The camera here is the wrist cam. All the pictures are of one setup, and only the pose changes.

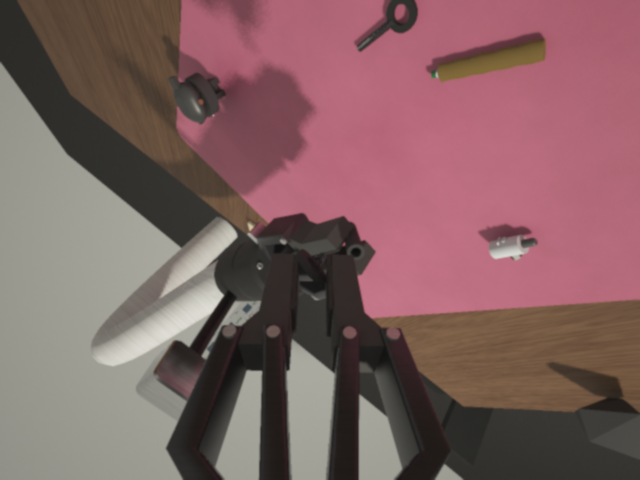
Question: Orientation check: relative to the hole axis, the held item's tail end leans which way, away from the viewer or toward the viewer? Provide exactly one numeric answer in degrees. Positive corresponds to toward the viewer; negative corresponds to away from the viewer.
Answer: 19
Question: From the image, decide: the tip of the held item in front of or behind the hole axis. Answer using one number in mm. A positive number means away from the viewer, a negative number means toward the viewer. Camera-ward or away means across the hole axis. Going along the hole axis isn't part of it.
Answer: -5
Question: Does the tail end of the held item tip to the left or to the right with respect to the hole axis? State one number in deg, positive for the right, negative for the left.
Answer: -5

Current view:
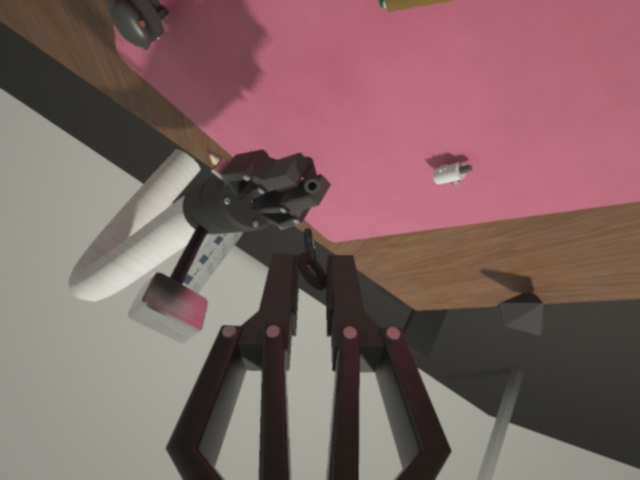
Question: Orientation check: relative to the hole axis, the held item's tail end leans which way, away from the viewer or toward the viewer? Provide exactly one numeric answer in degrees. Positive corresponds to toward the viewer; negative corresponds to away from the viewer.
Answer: 5
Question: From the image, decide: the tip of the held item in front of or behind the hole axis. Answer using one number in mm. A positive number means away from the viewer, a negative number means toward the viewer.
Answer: 2
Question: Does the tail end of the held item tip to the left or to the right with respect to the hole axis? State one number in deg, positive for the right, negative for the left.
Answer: -1

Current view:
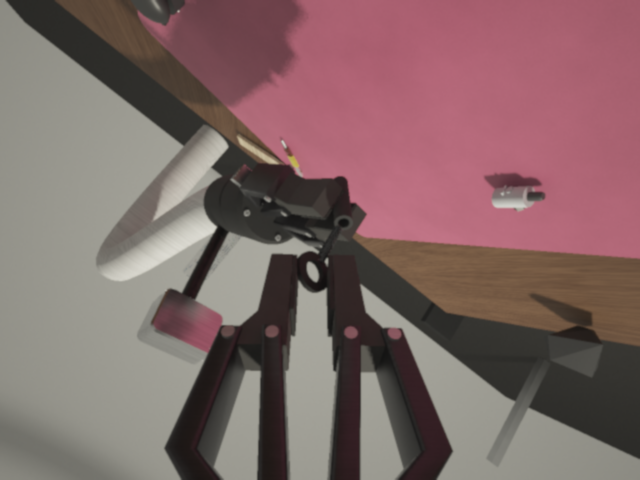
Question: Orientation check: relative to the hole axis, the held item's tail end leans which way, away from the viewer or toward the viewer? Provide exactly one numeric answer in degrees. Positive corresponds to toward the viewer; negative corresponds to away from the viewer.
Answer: 8
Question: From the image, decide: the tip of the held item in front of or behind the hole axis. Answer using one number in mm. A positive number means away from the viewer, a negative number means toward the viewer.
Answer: -1
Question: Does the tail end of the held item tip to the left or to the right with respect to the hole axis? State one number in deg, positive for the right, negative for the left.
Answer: -20

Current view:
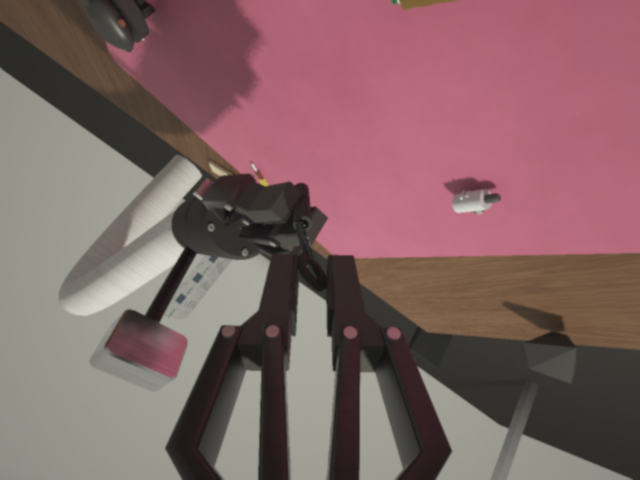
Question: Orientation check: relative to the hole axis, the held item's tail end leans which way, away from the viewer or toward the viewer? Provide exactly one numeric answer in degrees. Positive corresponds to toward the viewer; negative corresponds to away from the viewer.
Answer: -3
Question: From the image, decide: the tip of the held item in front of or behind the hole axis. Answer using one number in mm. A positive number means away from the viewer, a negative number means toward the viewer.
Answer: -1
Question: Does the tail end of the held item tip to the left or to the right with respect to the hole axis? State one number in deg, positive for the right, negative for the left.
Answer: 8

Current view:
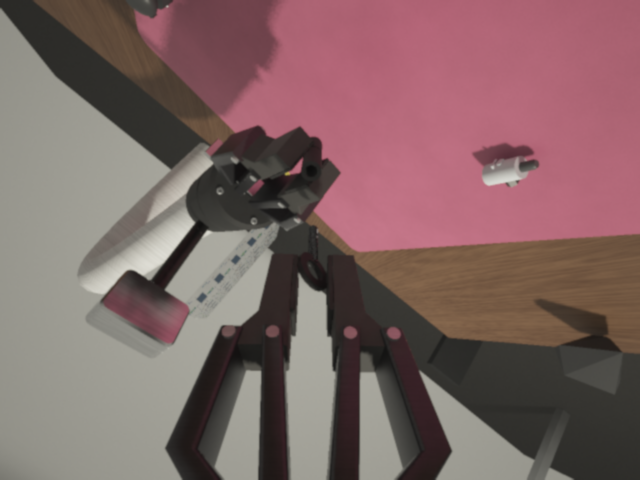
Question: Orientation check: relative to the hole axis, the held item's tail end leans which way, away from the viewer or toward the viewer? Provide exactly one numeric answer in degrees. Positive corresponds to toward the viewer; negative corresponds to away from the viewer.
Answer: 0
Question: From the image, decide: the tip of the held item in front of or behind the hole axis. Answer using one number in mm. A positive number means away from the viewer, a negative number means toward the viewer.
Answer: 32
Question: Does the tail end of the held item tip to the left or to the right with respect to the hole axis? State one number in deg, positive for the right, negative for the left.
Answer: 1

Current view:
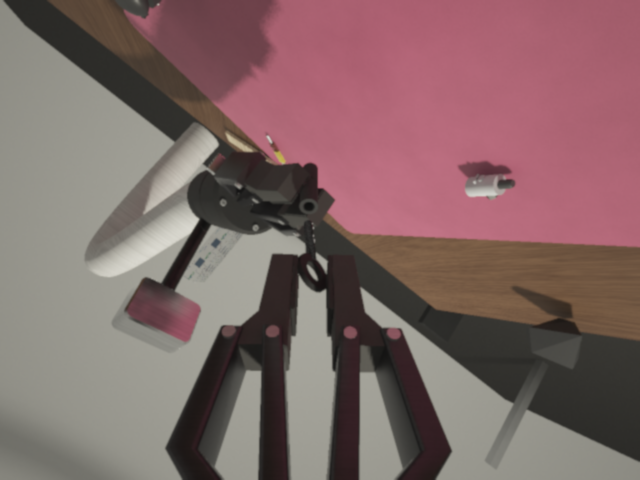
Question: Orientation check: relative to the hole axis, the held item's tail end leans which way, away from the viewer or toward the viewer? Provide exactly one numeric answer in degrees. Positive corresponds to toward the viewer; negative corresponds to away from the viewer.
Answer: 1
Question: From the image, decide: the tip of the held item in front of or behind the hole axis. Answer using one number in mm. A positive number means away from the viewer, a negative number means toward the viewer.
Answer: 3
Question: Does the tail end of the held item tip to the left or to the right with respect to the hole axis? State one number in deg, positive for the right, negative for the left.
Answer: 4

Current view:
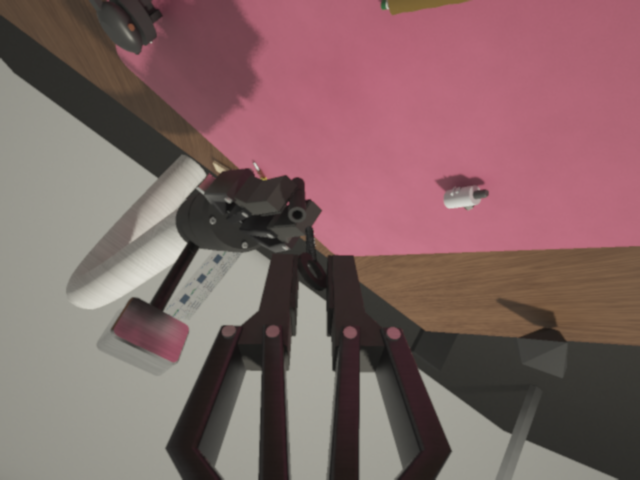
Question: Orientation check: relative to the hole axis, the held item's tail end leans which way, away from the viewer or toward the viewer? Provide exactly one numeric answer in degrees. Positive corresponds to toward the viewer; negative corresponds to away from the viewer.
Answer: 2
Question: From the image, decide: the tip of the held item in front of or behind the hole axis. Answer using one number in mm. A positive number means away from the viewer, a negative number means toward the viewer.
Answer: 1
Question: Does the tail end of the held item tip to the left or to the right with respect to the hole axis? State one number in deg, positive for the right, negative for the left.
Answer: 1

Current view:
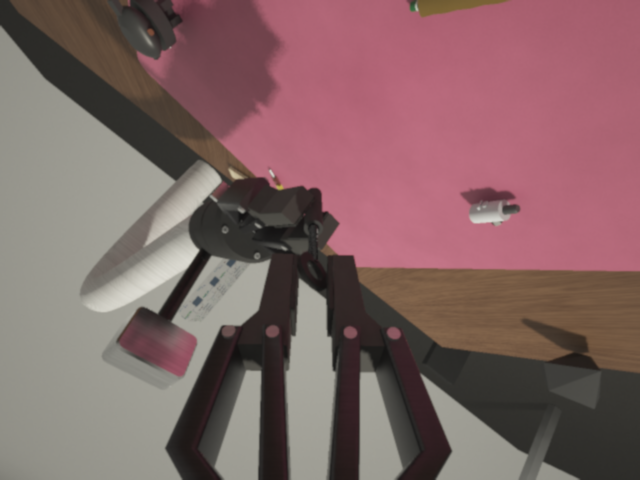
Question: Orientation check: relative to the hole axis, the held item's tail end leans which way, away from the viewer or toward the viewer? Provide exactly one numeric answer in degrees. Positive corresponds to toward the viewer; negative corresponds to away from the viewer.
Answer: 0
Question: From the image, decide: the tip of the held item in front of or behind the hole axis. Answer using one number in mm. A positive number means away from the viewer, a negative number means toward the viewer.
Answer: 0
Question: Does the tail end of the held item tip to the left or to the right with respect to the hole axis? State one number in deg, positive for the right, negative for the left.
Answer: 0
